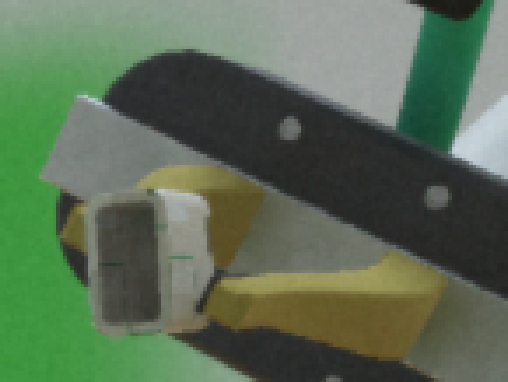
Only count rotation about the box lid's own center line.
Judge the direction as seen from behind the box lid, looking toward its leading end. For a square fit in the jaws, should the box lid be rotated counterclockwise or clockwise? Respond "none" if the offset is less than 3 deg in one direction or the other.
Counterclockwise
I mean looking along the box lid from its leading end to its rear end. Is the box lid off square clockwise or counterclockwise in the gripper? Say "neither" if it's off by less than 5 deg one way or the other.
Counterclockwise
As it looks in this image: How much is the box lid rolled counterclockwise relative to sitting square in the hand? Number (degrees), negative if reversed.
31
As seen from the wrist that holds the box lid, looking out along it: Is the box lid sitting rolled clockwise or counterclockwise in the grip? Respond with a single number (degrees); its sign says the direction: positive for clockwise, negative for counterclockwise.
31
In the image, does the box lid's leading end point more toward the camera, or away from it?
Toward
